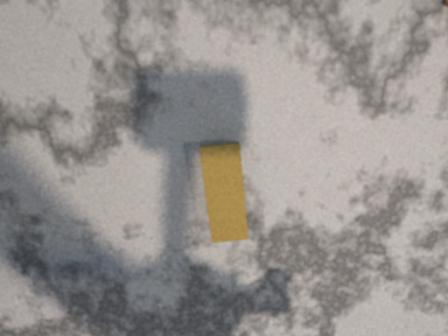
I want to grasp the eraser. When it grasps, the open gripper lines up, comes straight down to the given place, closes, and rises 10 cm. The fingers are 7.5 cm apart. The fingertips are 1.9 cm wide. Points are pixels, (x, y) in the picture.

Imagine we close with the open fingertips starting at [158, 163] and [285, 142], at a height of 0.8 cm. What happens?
It's held firmly, and lifts cleanly.
